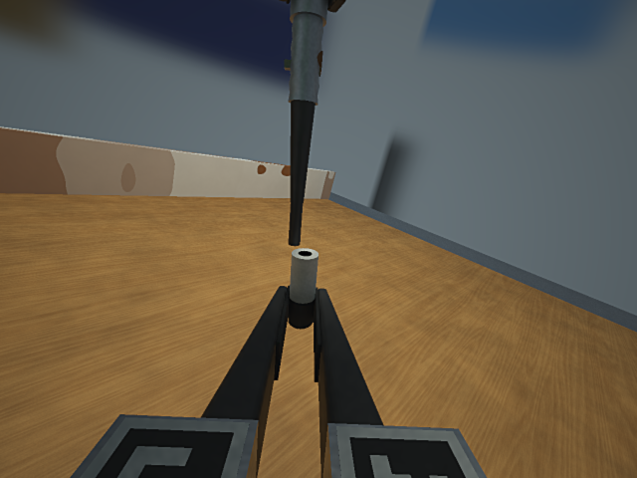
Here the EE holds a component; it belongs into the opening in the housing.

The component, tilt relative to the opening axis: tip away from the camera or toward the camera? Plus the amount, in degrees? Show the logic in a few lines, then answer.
If it were straight, the component would be seen about 68° from end-on
It's seen about 72° from end-on
Its back end leans 72 - 68 = 4° away from the camera, so its tip points toward the camera
Final answer: toward, 4°

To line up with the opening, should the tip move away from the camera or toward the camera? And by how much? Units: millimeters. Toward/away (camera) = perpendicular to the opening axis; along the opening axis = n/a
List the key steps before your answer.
Tip at (294, 244), opening at (305, 253)
Gap along the axis ≈ 0.3 mm
Pushed straight in, it lands at (294, 245)
Its miss has a component of 7.6 px away from the camera
Scale that way ≈ 1.3 px/mm
Offset = 7.6 / 1.3 = 5.8 mm
Final answer: toward, 5.8 mm

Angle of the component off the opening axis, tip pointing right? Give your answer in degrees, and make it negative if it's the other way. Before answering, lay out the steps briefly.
Tip at (294, 244)
50 mm back along its center line: (305, 66)
If it were straight, that would be at (304, 62)
The difference has a component of 0.9 px right
At about 3.84 px/mm, that's 0.9 / 3.84 = 0.2 mm
Its back end leans asin(0.2 / 50) = 0° that way
Final answer: 0

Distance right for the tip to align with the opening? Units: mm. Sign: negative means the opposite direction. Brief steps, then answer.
Tip at (294, 244), opening at (305, 253)
Gap along the axis ≈ 0.3 mm
Pushed straight in, it lands at (294, 245)
Its miss has a component of 11.6 px left
Scale that way ≈ 3.33 px/mm
Offset = 11.6 / 3.33 = 3.5 mm
Final answer: 3.5

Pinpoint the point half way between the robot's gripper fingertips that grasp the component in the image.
(311, 0)

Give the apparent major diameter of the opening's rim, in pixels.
14 px

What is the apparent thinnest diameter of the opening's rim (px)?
6 px

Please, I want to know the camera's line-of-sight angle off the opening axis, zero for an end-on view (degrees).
66°

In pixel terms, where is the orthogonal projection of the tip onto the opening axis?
(305, 252)
